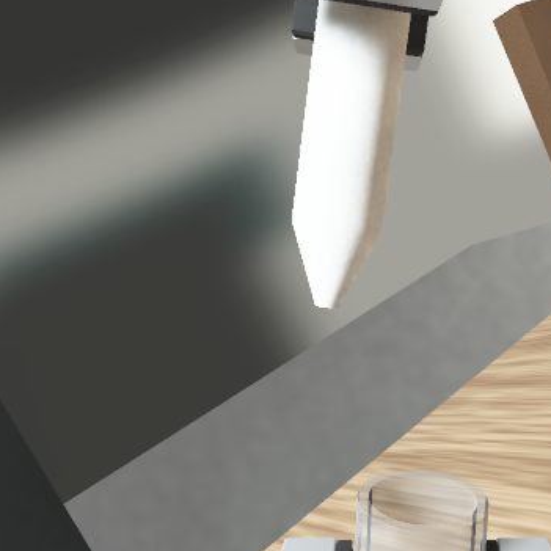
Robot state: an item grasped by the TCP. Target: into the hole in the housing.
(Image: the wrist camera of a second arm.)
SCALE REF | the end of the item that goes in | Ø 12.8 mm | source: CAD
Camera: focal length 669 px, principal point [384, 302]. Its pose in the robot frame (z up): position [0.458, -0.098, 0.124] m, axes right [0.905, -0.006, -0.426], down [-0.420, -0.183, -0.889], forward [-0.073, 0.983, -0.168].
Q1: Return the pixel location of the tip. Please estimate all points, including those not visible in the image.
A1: [326, 306]

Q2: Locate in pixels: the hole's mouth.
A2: [422, 497]

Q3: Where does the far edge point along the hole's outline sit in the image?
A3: [420, 473]

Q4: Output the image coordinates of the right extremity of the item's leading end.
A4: [337, 308]

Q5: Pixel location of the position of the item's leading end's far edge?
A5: [327, 305]

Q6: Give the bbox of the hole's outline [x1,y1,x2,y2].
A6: [368, 473, 477, 524]

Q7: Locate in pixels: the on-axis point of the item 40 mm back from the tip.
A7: [363, 22]

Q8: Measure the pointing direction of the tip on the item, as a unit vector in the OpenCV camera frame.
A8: [-0.13, 0.99, 0.08]

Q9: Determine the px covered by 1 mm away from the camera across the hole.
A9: 3.1

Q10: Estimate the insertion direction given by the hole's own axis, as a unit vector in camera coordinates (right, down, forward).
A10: [-0.04, 0.98, 0.18]

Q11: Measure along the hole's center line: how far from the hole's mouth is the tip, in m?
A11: 0.030 m

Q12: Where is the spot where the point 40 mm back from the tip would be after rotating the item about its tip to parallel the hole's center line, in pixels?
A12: [334, 11]

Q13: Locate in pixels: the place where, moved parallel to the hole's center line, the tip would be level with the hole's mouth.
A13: [321, 497]

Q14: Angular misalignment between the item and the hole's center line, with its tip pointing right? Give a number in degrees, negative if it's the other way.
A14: -5

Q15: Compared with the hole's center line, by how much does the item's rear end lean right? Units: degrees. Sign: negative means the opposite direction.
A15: 5

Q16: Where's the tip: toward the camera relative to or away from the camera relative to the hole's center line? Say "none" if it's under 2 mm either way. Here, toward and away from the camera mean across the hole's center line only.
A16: none

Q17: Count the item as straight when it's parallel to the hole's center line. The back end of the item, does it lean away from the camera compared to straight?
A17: Yes

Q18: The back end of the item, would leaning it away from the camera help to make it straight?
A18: No

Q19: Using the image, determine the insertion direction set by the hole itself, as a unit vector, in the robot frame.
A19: [-0.46, 0.00, -0.89]

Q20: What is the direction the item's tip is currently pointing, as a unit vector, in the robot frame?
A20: [-0.54, -0.10, -0.83]

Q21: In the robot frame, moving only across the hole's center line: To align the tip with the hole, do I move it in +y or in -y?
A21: +y

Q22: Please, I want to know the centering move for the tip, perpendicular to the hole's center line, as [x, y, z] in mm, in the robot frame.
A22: [13.7, 1.2, -7.2]
